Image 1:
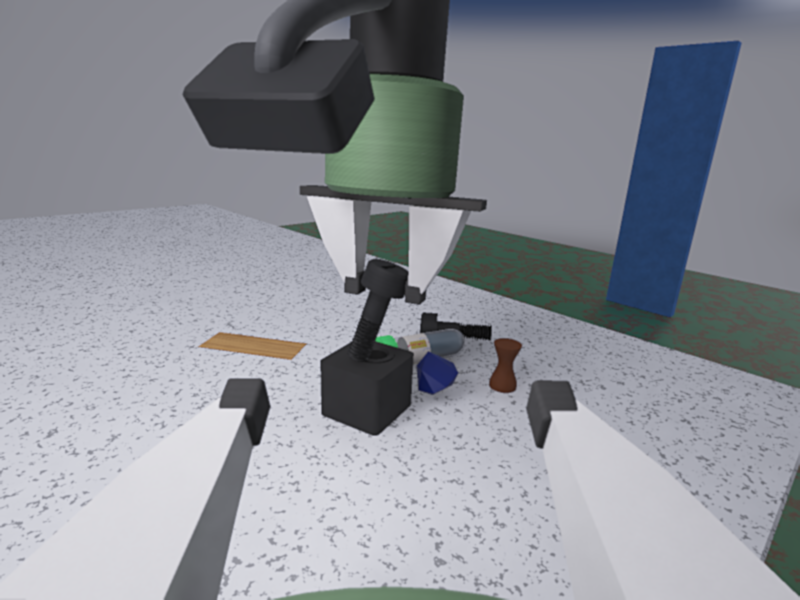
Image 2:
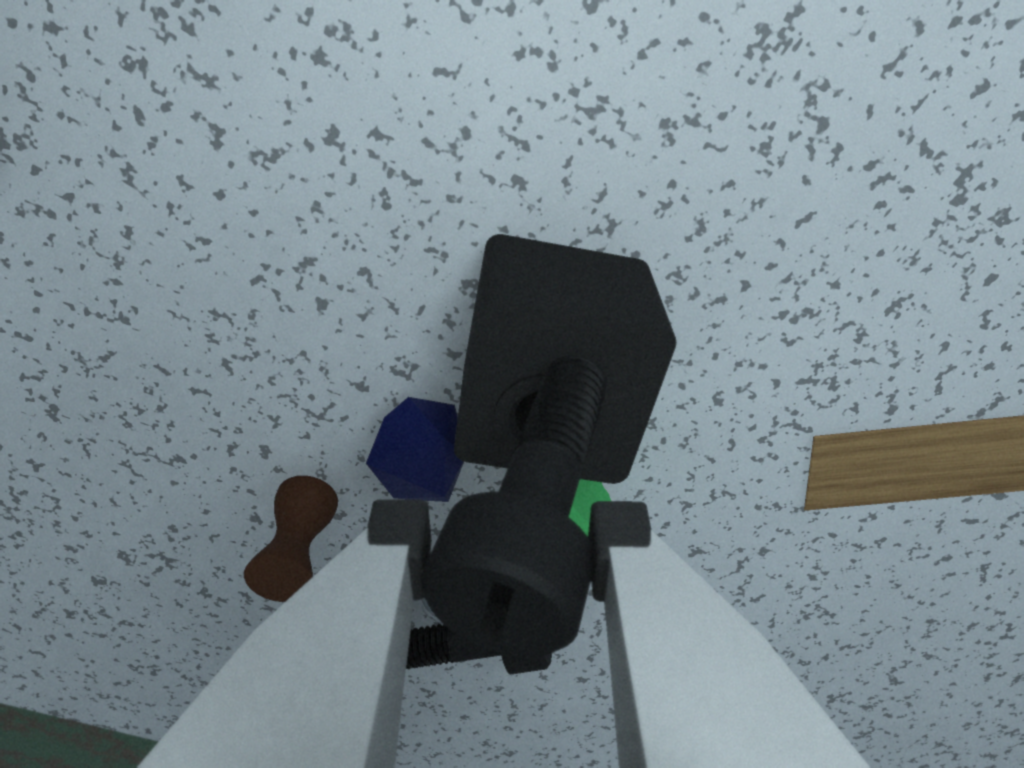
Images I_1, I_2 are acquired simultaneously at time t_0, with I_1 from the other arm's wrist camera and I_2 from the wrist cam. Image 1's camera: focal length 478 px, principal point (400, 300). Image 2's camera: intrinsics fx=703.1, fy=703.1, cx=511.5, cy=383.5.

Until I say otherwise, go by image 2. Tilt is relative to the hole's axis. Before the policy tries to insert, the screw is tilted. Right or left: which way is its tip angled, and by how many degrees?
Right, 17 degrees

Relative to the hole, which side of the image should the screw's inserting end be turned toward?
Left

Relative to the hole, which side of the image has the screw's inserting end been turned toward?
Right

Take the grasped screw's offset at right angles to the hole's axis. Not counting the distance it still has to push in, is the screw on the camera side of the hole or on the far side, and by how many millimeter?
On the camera side, 13.7 mm.

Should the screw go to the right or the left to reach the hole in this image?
The left

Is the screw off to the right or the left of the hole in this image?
The right

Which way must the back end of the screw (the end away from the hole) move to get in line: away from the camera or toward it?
Toward it

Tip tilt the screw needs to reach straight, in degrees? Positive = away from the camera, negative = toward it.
+6°

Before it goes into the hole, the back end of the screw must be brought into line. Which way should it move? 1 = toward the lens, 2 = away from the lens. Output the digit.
1
